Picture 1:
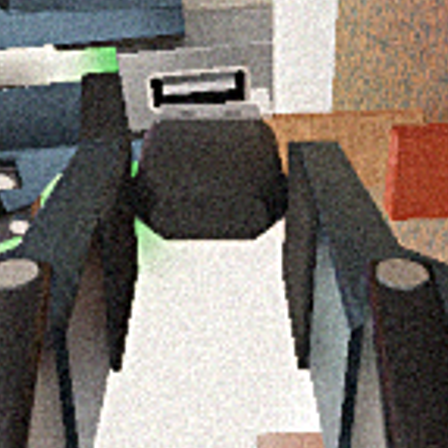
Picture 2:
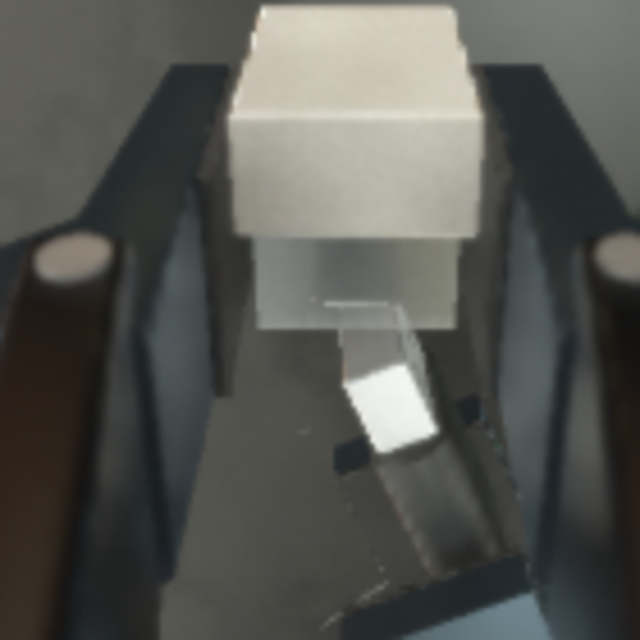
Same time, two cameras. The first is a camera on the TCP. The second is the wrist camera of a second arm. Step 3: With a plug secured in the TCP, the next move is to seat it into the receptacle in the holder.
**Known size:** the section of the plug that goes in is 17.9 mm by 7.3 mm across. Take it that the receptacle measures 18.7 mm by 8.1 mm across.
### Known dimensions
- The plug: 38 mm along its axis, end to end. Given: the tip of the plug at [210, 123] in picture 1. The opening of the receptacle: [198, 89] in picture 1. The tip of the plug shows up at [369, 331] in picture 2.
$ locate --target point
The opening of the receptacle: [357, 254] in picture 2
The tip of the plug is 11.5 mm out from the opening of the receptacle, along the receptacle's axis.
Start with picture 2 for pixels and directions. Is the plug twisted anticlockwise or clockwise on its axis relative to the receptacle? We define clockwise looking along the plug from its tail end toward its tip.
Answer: Clockwise

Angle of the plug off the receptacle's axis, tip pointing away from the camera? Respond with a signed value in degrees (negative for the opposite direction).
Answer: 3

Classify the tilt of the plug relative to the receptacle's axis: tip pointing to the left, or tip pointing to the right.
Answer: Left

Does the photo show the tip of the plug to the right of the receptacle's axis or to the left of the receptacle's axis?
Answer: Right

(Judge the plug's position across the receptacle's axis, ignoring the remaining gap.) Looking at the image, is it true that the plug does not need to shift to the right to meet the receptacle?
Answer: Yes
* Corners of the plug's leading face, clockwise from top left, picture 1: [161, 104], [259, 104], [258, 141], [162, 141]
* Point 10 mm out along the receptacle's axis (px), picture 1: [201, 124]
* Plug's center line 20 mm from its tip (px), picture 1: [210, 166]
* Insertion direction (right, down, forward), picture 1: [-0.07, -0.74, 0.67]
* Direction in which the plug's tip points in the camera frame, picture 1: [-0.01, -0.43, 0.90]
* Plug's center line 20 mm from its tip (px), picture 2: [429, 458]
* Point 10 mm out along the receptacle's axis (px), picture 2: [357, 328]
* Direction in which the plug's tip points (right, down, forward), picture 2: [-0.38, -0.86, -0.35]
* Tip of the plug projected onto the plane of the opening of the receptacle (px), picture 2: [369, 246]
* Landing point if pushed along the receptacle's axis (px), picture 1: [206, 83]

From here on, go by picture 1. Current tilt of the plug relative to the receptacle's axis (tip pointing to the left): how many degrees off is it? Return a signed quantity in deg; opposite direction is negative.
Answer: -2

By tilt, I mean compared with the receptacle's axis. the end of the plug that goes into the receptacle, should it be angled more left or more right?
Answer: left
